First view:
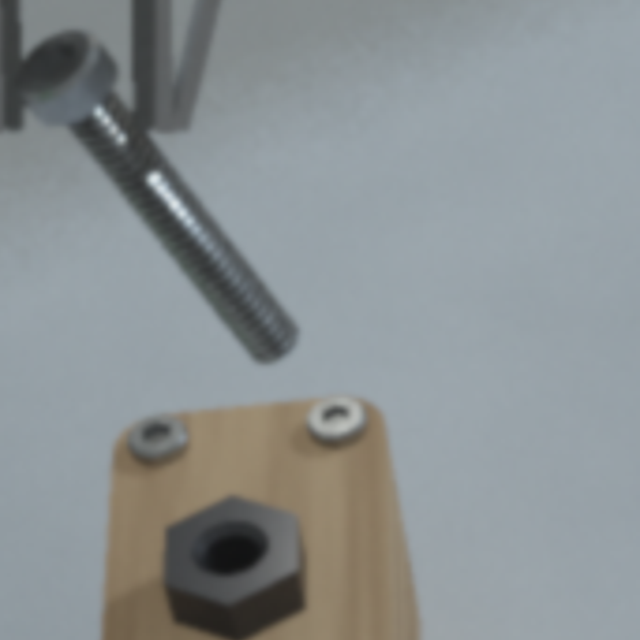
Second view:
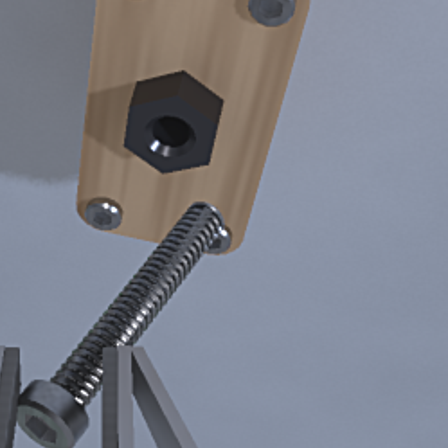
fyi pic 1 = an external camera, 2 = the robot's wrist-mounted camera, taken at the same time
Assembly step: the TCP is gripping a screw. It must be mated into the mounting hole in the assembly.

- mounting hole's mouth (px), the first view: [230, 548]
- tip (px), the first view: [276, 344]
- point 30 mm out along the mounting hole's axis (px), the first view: [181, 343]
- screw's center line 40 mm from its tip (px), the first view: [69, 81]
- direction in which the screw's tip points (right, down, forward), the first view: [0.40, 0.57, 0.72]
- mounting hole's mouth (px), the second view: [169, 136]
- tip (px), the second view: [207, 216]
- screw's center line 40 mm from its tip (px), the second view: [53, 412]
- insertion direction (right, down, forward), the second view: [0.20, -0.78, 0.60]
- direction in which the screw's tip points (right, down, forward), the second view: [0.53, -0.68, 0.51]
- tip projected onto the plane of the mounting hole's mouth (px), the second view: [228, 115]
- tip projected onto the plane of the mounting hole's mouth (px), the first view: [308, 497]

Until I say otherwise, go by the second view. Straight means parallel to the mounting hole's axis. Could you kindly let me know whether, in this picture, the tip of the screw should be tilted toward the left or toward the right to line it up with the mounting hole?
The tip should be tilted toward the left.

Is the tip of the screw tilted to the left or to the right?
The tip is tilted to the right.

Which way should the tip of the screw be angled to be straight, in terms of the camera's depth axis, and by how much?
Away from the camera, 4°

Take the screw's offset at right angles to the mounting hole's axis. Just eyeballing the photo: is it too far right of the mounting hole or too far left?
It's too far right.

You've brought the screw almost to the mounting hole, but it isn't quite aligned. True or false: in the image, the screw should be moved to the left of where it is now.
True

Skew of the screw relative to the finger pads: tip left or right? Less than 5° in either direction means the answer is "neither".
right

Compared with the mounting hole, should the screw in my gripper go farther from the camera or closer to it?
It should go farther from the camera.
